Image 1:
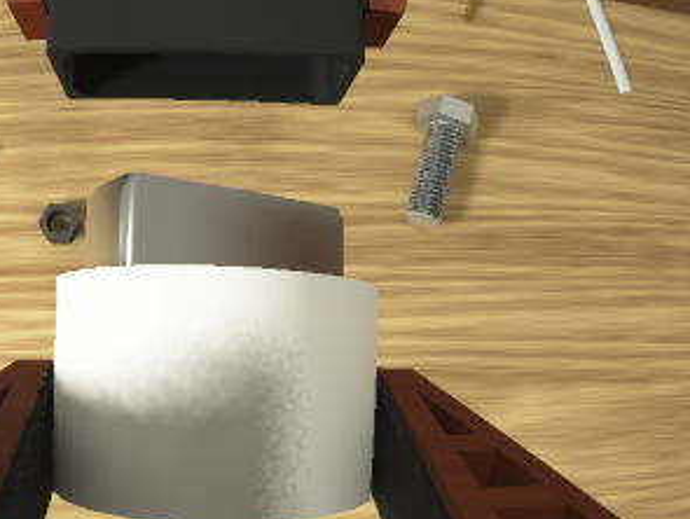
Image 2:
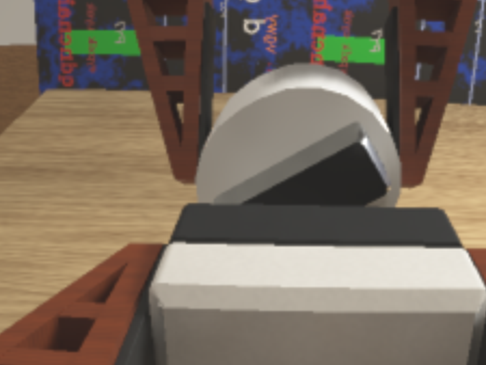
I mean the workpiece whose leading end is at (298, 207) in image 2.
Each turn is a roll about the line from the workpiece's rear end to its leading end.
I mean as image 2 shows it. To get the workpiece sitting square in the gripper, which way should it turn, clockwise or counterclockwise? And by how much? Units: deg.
clockwise, 30.8°
